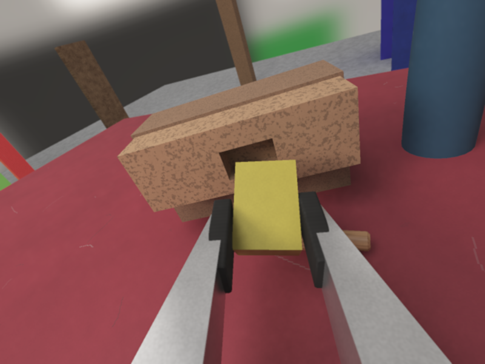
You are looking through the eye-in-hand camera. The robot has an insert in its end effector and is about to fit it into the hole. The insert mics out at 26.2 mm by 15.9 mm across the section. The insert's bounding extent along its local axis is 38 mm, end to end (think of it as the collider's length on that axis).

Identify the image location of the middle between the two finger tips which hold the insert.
[265, 208]

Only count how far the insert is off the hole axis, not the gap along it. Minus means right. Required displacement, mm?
7.7 mm

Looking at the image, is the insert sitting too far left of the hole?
No

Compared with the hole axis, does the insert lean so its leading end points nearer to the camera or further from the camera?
Nearer

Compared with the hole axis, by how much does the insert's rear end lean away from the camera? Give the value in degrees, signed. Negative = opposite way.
31

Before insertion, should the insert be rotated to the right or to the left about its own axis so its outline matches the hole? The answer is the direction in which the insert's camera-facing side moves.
Left

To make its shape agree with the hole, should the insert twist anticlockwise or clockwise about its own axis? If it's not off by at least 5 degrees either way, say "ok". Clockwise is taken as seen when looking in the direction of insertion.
Anticlockwise

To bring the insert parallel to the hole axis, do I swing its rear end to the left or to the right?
Right

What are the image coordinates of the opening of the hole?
[249, 160]

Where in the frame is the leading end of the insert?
[265, 169]

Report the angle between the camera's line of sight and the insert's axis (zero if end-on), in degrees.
63 degrees

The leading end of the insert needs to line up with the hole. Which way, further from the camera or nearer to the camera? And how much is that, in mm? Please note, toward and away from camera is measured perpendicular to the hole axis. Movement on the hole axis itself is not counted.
Further, 3.5 mm

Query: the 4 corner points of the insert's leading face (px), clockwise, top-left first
[235, 162], [295, 159], [293, 175], [240, 177]

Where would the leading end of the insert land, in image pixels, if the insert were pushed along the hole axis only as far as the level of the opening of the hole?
[264, 153]

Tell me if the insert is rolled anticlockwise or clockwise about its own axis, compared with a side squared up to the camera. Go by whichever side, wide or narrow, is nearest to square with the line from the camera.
Anticlockwise
